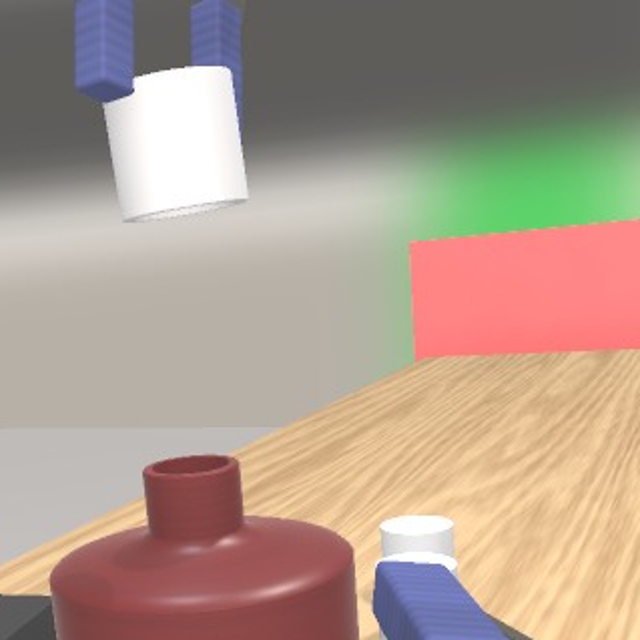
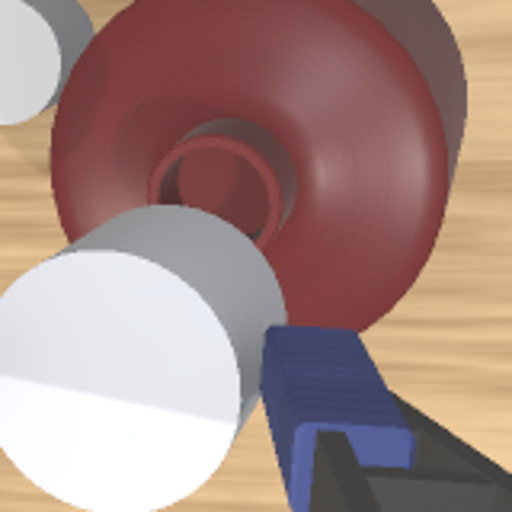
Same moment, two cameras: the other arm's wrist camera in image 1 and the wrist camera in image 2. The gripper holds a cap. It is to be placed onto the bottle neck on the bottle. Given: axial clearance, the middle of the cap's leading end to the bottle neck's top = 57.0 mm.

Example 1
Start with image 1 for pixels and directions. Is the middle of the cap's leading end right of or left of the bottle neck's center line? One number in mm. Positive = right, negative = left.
4.3

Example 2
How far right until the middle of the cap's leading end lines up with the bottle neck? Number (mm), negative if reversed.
-4.3

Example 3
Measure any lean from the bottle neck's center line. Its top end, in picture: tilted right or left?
left

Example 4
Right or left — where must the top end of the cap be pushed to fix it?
It must be pushed to the right.

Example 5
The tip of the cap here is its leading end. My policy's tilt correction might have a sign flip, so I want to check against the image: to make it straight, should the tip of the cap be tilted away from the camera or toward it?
The tip should be tilted away from the camera.

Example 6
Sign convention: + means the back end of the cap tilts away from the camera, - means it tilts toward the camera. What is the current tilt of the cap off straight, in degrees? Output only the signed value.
+2

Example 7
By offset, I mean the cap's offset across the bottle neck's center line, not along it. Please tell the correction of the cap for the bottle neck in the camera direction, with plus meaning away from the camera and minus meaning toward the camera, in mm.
-5.5 mm

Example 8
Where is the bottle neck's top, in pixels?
[190, 464]

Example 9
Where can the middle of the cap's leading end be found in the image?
[185, 211]

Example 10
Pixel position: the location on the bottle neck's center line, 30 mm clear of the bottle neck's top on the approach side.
[177, 335]

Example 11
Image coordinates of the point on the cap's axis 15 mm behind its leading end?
[174, 143]

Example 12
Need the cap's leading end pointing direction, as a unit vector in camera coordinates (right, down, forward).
[0.16, 0.97, 0.18]

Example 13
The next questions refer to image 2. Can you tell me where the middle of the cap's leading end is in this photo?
[170, 318]

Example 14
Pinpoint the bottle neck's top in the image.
[212, 203]

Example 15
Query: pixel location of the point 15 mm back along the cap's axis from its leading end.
[138, 351]

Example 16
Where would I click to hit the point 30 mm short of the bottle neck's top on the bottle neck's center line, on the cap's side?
[168, 251]

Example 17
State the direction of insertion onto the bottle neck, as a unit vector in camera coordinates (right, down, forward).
[0.31, -0.25, 0.92]

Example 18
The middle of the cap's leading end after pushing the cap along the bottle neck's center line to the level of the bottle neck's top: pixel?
[255, 209]

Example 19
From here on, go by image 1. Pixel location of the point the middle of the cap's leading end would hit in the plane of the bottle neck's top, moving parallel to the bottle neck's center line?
[208, 458]
